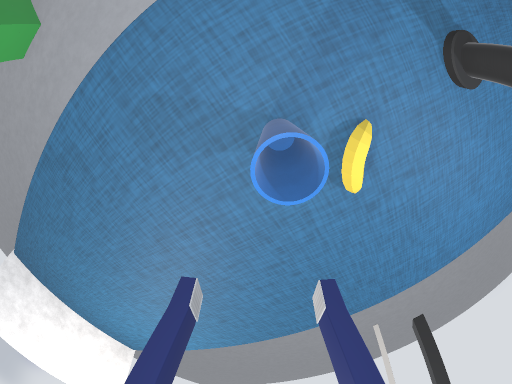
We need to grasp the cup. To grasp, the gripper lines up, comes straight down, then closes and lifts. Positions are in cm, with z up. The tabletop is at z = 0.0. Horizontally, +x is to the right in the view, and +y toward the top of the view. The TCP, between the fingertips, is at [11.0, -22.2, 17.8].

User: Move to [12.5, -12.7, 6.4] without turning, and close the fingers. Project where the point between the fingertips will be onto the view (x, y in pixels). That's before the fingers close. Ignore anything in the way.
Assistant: [278, 92]

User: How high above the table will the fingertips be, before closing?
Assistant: 6.4 cm

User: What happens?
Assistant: The fingers miss it, and close on air.
